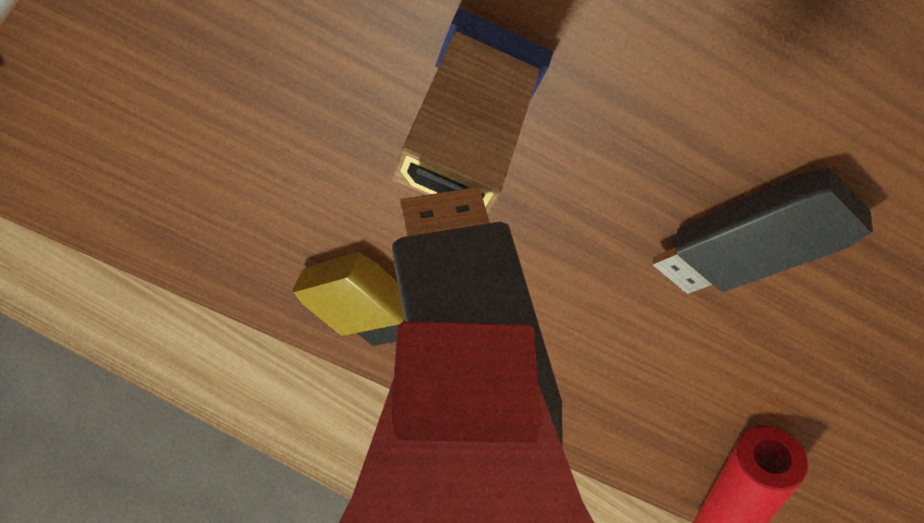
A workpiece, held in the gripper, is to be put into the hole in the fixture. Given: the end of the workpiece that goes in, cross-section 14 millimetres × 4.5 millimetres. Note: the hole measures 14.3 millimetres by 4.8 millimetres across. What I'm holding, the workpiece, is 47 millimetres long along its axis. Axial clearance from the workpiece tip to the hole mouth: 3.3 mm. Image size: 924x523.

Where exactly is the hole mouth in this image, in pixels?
[444, 186]

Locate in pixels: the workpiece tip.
[439, 199]

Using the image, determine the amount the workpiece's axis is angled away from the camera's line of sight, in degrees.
55 degrees

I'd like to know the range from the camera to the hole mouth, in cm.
12.8 cm

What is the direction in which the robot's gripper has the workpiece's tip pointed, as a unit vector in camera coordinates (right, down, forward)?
[-0.21, -0.84, 0.50]

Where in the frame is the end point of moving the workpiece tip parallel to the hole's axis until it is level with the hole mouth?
[444, 186]

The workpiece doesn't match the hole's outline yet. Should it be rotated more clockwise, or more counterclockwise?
It should be rotated more clockwise.

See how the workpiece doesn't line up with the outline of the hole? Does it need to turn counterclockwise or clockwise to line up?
clockwise
